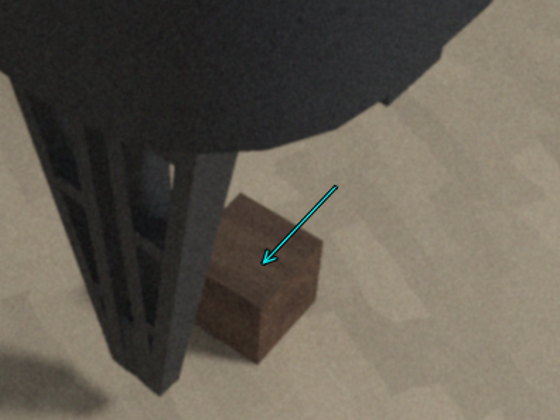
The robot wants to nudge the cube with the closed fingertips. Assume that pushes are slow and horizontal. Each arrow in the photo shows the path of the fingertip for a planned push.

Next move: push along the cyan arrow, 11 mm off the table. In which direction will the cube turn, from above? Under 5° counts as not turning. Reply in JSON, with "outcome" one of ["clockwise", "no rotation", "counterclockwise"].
{"outcome": "no rotation"}
